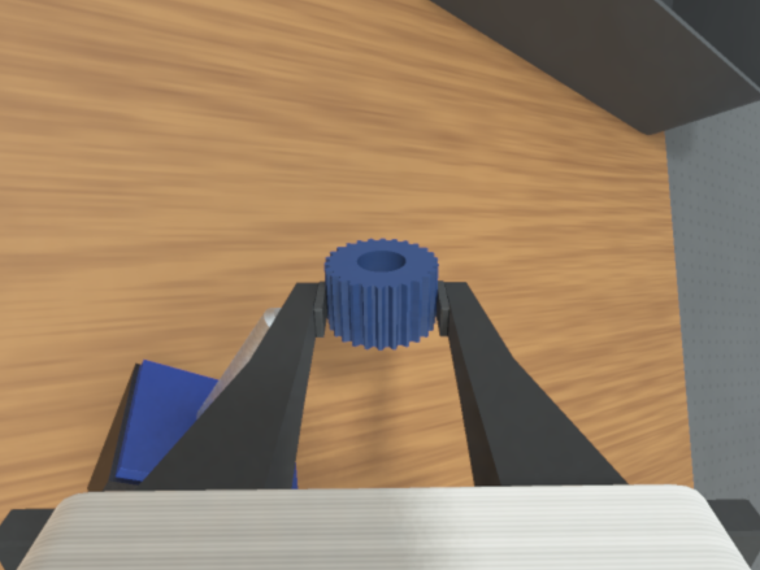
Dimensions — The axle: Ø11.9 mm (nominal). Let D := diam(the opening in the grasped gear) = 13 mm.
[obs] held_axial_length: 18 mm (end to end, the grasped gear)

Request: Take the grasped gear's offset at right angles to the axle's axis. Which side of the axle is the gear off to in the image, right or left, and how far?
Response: Right, 22 mm
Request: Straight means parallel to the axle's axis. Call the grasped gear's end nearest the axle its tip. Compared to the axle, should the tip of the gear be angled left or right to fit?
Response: Left.
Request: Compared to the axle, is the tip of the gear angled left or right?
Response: Right.
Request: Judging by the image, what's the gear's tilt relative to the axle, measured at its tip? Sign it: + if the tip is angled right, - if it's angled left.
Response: 33°
